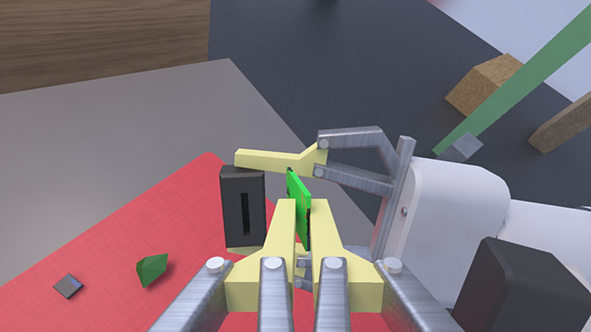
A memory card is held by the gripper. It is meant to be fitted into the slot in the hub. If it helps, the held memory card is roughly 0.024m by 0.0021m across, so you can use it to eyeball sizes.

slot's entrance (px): (245, 214)
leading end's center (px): (288, 190)
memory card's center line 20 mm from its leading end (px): (299, 209)
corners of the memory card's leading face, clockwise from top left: (286, 167), (290, 166), (291, 212), (287, 212)
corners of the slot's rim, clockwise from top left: (240, 193), (247, 192), (250, 235), (243, 235)
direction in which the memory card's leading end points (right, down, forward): [-0.25, -0.31, 0.92]
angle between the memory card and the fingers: 16°
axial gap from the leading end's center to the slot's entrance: 12.3 mm
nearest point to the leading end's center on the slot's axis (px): (244, 226)
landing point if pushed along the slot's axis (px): (286, 180)
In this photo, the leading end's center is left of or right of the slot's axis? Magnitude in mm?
22.2 mm right
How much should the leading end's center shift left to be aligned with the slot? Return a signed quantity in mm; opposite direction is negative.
22.2
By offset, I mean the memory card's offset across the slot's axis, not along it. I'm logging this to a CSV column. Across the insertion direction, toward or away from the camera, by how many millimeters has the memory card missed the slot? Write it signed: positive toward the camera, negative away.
18.5
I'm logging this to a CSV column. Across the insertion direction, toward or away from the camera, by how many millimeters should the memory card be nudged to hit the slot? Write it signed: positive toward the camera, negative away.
-18.5
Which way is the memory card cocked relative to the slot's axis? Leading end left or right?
left
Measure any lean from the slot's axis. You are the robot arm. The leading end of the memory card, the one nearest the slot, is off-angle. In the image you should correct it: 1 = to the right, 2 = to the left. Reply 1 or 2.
1
